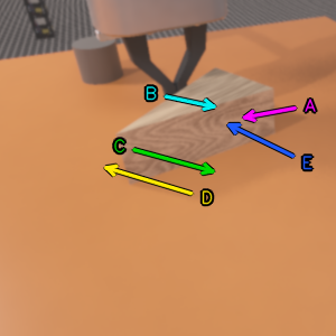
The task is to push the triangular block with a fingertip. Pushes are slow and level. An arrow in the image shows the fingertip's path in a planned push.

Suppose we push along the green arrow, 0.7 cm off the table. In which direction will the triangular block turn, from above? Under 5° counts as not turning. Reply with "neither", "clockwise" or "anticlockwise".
anticlockwise
